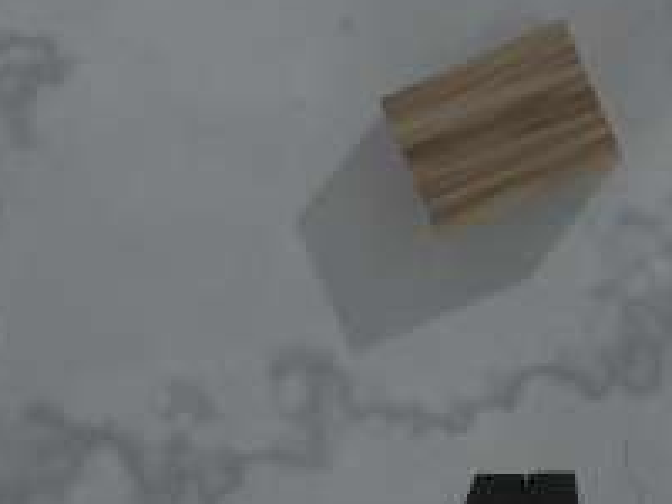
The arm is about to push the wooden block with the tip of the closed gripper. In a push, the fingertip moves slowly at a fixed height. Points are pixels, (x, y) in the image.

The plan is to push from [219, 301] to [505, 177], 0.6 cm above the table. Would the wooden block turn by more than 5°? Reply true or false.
true
